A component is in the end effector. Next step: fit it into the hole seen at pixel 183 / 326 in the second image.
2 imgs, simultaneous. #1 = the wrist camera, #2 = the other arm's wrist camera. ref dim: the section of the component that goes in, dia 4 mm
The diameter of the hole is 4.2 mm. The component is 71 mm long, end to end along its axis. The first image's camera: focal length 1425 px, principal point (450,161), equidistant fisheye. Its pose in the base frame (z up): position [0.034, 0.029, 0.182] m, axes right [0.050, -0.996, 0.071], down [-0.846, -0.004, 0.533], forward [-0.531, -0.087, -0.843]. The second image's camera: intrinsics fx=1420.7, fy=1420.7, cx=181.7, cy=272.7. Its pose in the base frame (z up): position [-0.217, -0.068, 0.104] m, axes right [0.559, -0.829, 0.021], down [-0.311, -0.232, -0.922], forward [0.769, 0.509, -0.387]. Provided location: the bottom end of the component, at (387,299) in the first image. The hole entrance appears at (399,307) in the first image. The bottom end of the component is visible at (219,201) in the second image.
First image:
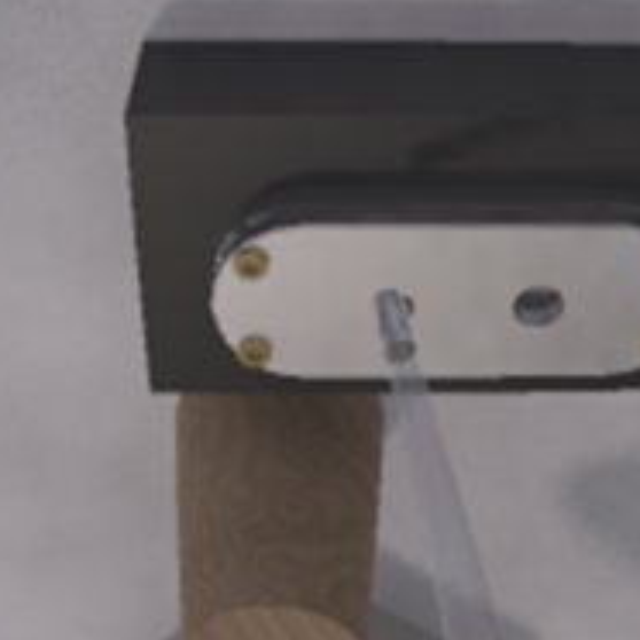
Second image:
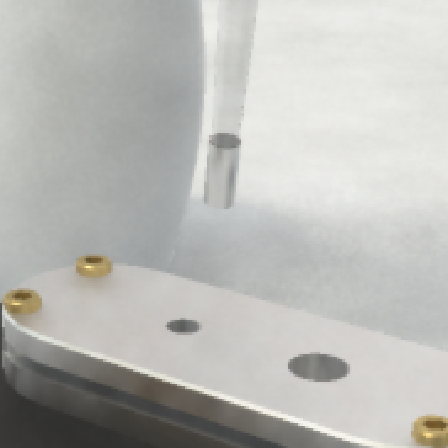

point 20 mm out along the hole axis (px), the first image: (406,407)
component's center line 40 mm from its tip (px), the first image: (456,568)
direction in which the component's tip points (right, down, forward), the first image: [-0.21, -0.64, 0.74]
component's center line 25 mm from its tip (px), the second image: (236,17)
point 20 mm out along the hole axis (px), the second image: (187,171)
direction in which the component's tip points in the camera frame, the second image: [-0.07, 0.83, 0.56]
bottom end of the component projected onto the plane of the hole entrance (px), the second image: (216,292)
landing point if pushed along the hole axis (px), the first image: (383,240)
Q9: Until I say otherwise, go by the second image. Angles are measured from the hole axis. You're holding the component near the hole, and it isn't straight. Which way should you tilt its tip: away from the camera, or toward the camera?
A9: toward
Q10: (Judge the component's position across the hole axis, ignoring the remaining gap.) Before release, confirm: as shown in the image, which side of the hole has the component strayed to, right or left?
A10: Right
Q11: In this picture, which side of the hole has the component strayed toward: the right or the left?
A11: It has strayed toward the right.
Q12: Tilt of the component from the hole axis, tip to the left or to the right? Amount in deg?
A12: left, 3°
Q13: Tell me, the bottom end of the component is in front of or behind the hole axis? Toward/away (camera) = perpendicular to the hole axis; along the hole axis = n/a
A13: behind
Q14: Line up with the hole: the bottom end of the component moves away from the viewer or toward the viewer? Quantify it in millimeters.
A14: toward, 10.6 mm
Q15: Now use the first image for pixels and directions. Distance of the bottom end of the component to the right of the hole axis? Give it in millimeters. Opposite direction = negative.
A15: -1.5
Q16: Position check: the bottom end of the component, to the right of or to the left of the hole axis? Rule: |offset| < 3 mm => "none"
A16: none
